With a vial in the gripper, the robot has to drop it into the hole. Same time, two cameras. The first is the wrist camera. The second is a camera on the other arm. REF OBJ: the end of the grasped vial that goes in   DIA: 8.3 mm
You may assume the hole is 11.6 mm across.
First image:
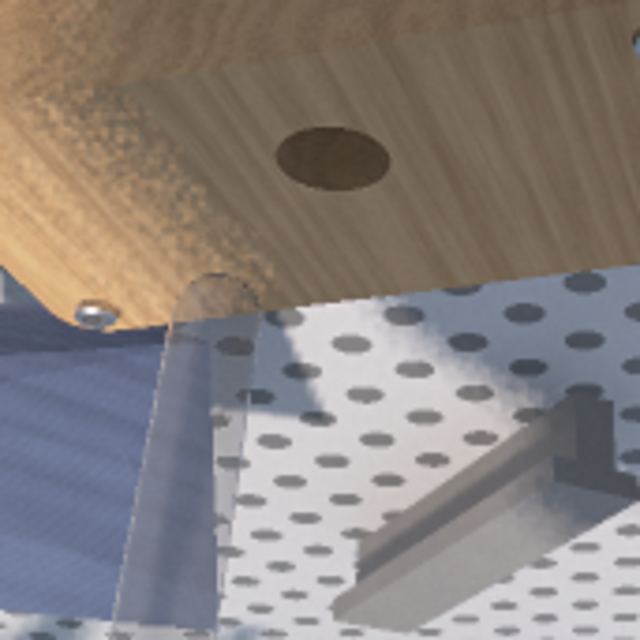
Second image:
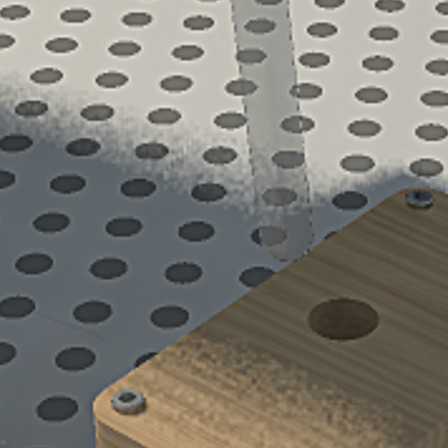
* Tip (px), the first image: (222, 282)
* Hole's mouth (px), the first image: (333, 159)
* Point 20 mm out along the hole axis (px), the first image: (318, 337)
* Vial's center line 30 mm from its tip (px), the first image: (172, 579)
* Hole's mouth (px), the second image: (343, 319)
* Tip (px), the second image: (289, 258)
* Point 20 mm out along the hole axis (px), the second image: (342, 215)
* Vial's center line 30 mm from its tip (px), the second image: (268, 80)
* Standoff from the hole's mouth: 15 mm
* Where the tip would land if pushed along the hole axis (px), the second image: (291, 335)
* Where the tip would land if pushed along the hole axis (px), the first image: (239, 152)

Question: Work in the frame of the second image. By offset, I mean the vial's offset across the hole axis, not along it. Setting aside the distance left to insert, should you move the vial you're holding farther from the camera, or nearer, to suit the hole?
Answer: Farther

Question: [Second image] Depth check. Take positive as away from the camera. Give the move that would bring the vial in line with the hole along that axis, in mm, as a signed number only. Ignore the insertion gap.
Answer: +4

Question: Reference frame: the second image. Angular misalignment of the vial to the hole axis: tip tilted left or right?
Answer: Right

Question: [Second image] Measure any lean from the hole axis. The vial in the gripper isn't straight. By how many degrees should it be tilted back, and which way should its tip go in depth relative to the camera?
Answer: 6°, tip away from the camera

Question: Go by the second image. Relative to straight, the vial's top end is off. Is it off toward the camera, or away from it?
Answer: away

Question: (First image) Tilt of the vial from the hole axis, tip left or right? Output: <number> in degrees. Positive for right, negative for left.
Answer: 1

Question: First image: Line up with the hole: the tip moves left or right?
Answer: Right
